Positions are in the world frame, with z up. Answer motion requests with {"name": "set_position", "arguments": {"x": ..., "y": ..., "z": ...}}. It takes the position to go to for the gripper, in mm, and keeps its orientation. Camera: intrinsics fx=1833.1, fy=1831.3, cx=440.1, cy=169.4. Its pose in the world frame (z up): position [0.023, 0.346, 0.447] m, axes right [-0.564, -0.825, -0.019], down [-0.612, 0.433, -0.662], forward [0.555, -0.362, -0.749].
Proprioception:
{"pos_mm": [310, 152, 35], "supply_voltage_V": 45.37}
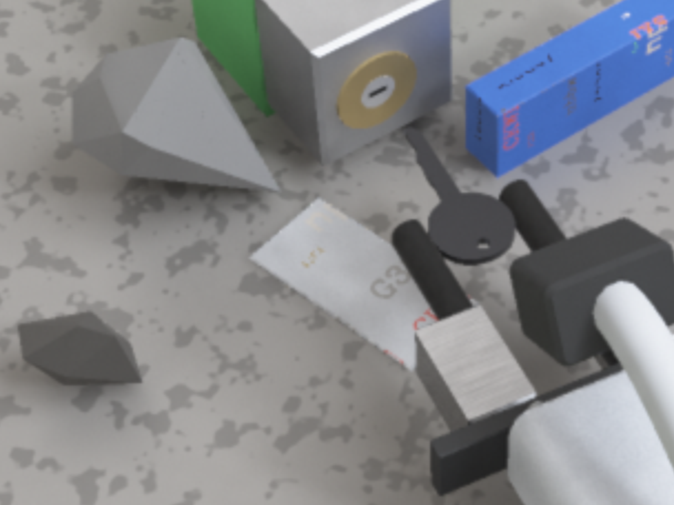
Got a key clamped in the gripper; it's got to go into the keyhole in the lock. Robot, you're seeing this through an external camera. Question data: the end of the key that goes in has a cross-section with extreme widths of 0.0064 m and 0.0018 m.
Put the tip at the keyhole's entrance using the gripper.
{"name": "set_position", "arguments": {"x": 333, "y": 148, "z": 30}}
